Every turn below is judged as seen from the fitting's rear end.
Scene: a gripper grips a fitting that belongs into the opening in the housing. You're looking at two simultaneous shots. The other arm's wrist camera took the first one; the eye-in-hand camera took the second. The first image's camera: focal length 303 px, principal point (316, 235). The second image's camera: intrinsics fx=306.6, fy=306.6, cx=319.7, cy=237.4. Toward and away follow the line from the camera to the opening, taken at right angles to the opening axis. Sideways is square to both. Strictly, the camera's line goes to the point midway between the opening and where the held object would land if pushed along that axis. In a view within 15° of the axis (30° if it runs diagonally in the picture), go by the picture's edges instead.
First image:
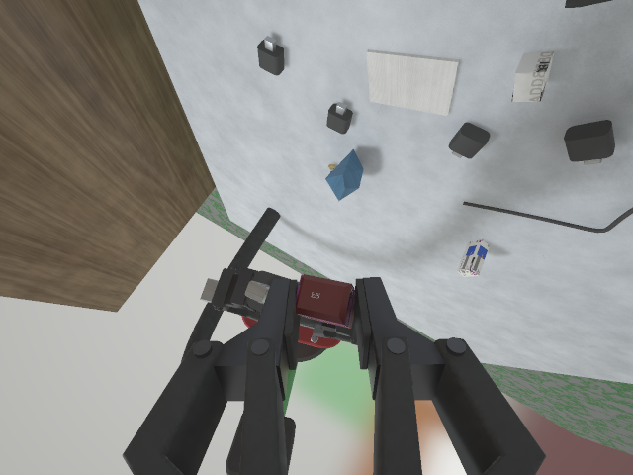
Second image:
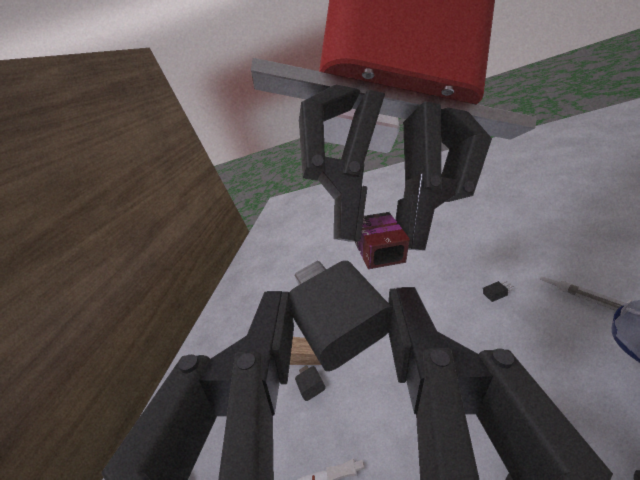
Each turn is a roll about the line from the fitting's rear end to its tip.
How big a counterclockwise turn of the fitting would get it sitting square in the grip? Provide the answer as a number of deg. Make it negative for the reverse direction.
-7
